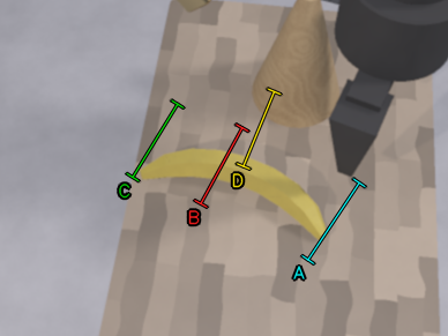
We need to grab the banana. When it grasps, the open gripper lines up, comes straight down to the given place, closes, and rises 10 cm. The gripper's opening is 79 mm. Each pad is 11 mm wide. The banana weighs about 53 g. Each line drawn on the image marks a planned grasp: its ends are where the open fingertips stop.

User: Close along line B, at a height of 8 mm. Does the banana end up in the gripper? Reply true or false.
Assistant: true
